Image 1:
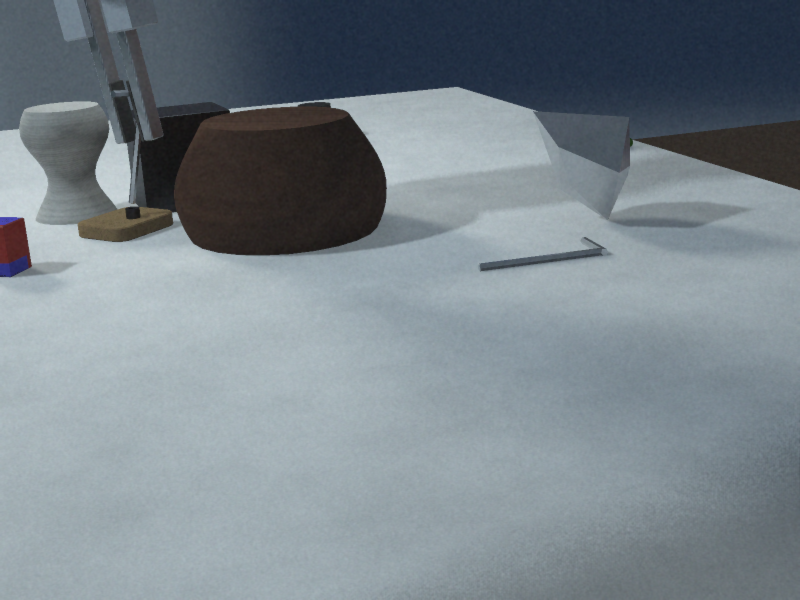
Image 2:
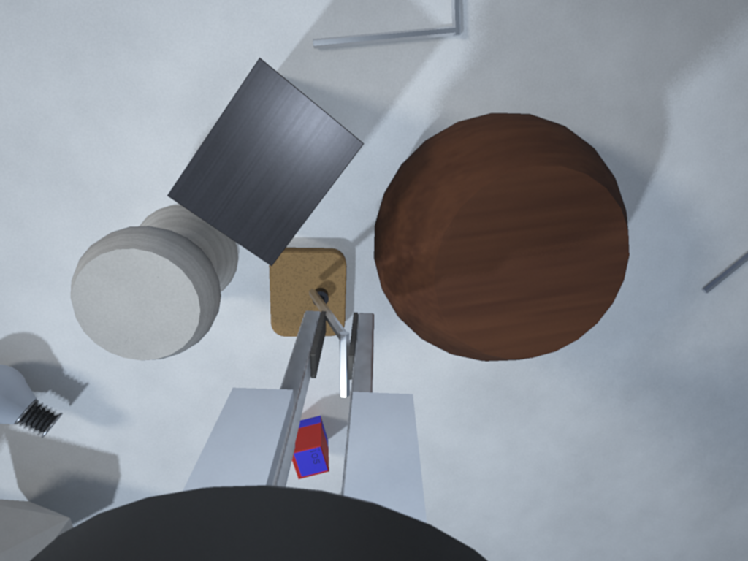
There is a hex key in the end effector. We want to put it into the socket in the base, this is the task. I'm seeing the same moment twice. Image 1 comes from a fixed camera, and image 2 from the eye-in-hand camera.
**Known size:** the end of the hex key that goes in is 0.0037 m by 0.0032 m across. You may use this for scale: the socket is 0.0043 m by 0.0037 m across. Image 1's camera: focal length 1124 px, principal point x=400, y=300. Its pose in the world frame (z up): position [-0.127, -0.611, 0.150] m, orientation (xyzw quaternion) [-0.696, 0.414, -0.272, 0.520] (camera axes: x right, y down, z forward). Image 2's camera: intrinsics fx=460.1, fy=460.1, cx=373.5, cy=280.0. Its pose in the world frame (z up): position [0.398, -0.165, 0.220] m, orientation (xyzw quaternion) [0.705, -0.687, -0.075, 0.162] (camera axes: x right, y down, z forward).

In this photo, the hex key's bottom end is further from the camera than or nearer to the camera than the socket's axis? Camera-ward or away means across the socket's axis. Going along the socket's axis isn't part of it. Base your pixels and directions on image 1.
further
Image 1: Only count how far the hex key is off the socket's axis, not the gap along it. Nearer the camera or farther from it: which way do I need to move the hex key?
Nearer the camera.
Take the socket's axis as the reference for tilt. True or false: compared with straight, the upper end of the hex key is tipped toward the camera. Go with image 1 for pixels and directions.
True
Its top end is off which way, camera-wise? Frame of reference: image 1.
Toward the camera.
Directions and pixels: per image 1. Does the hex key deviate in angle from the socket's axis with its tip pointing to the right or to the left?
left
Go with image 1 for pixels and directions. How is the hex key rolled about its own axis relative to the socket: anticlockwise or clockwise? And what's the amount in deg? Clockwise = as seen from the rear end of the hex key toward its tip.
Unclear from this view: somewhere between 14° clockwise and 18° anticlockwise. A closer look or another angle would help.
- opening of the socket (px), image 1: x=132, y=207
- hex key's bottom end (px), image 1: x=131, y=203
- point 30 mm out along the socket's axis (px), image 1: x=125, y=154
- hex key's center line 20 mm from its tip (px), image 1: x=135, y=168
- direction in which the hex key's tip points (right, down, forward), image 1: [-0.16, 0.93, 0.32]
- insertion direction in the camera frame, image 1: [0.05, 0.95, 0.31]
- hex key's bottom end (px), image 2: x=312, y=292
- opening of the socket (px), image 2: x=320, y=299
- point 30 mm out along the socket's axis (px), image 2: x=321, y=325
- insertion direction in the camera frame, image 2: [-0.12, -0.33, 0.94]
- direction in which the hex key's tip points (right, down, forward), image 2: [-0.31, -0.23, 0.92]
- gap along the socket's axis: 1.5 mm
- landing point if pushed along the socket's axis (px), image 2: x=312, y=291
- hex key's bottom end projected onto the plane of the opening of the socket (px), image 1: x=132, y=205
